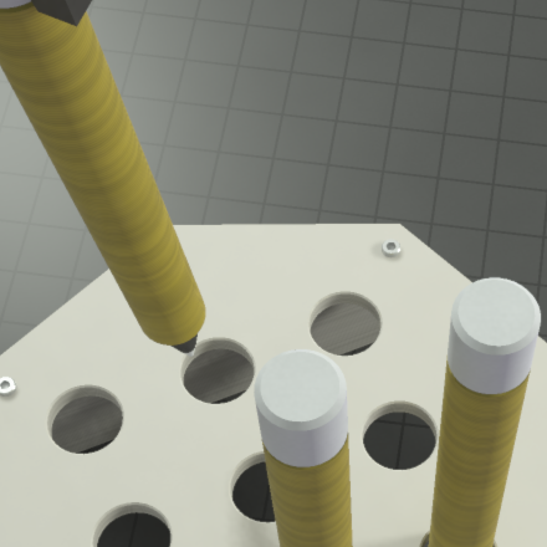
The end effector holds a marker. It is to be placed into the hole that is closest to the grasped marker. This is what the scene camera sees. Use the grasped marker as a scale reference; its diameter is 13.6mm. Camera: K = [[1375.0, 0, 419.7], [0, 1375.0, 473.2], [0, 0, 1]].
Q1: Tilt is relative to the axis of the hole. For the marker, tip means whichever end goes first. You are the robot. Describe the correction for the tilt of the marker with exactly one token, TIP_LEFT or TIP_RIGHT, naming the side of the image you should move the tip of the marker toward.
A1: TIP_LEFT
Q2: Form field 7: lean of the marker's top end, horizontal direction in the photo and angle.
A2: Left, 4°
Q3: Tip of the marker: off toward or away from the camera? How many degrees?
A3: Away, 7°
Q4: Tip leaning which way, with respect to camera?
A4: Away from the camera.
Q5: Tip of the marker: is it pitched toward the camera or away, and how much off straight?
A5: Away, 7°
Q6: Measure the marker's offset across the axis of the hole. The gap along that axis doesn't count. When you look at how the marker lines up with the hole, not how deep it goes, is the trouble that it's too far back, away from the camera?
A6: No
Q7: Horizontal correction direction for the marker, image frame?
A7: right
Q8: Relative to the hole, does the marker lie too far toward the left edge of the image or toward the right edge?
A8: It lies too far toward the left edge.
